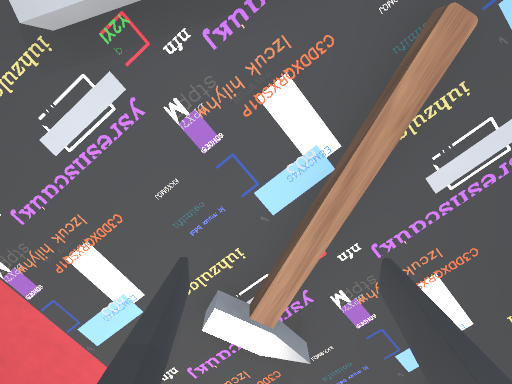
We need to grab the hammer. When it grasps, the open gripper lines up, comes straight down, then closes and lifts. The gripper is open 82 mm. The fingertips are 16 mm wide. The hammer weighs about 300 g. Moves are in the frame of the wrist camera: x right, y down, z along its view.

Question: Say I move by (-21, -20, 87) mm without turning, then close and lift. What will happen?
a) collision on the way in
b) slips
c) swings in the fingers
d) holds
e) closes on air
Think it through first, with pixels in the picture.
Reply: Open fingertips: (182, 212) and (302, 213)
Their height above the table: 8 mm
Way in: a finger hits the hammer at (307, 227).
Answer: a

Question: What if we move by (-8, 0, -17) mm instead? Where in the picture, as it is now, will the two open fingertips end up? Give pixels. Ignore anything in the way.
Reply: (157, 282) and (375, 284)

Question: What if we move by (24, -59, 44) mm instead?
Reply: (247, 147) and (394, 148)
